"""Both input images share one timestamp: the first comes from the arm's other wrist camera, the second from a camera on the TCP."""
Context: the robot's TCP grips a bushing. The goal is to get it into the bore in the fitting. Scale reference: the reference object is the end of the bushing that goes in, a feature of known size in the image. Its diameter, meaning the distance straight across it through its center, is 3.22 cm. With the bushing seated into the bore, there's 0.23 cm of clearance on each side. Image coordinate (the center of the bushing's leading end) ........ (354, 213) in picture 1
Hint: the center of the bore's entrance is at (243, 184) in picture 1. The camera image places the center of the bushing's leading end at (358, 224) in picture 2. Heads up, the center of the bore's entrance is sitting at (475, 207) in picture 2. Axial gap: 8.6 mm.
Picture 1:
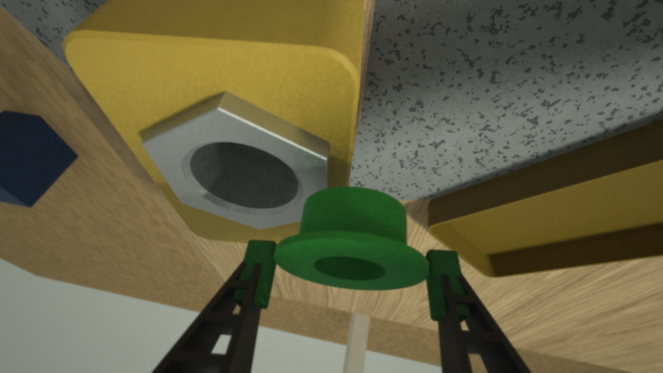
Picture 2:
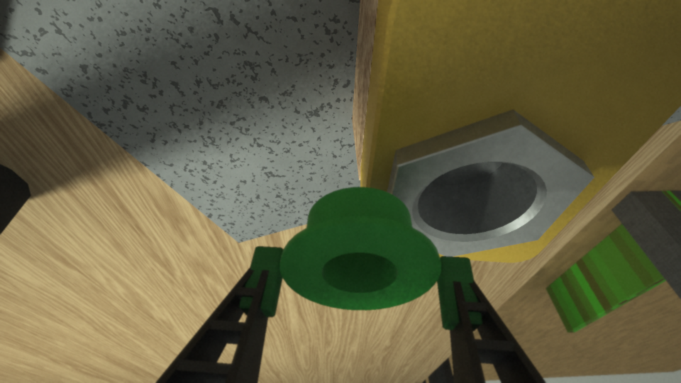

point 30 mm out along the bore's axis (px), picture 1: (216, 269)
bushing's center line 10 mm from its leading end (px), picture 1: (351, 243)
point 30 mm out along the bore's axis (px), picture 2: (501, 296)
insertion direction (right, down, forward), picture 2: [0.06, -0.75, 0.66]
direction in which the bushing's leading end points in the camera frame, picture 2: [0.03, -0.70, 0.72]
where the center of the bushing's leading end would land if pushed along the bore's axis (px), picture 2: (359, 202)
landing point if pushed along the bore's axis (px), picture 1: (355, 191)
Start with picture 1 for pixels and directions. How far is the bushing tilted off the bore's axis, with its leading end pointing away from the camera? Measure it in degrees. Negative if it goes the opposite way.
-4
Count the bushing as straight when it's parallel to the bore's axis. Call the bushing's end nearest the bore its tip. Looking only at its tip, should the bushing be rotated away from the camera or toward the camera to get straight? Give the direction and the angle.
Away from the camera, 4°
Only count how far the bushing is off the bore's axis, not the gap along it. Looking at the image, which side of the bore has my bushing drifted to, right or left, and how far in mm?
Right, 37 mm
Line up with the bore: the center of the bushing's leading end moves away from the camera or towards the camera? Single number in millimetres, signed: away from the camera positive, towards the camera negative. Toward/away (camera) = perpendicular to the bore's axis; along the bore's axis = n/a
8
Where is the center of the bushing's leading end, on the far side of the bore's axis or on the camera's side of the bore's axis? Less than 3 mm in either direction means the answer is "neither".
camera's side
